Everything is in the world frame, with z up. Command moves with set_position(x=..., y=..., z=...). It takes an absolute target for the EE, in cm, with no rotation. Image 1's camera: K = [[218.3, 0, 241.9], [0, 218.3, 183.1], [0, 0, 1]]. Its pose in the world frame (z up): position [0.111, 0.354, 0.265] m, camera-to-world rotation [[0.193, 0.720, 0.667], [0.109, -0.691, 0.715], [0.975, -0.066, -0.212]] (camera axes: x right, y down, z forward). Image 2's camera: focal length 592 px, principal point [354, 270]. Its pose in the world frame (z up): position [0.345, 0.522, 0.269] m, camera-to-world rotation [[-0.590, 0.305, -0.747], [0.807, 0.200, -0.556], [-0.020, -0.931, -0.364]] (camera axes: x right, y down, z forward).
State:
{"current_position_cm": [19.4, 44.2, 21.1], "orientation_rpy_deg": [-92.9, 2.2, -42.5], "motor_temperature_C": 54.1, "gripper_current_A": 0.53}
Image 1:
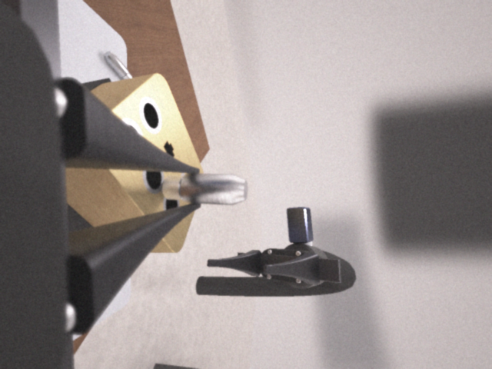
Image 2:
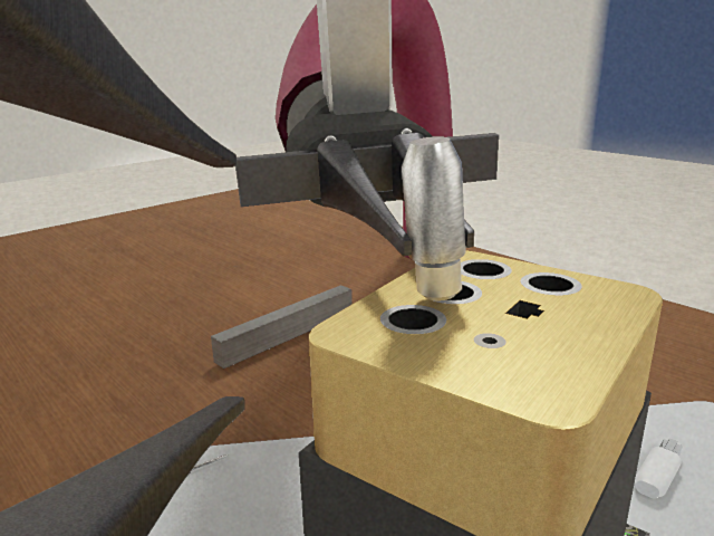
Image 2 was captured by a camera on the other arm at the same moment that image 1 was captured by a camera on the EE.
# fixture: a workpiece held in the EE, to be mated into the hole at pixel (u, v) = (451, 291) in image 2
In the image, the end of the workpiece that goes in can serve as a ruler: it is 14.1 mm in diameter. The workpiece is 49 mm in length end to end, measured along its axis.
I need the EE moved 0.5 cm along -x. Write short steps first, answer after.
Now at [19.4, 44.2, 21.1]
Move by [-0.5, 0.0, 0.0]
x: 19.4 - 0.5 = 18.9
y: 44.2 + 0.0 = 44.2
z: 21.1 + 0.0 = 21.1
Answer: set_position(x=18.9, y=44.2, z=21.1)

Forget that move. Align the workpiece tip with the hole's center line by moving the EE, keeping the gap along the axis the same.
set_position(x=18.4, y=44.1, z=21.1)
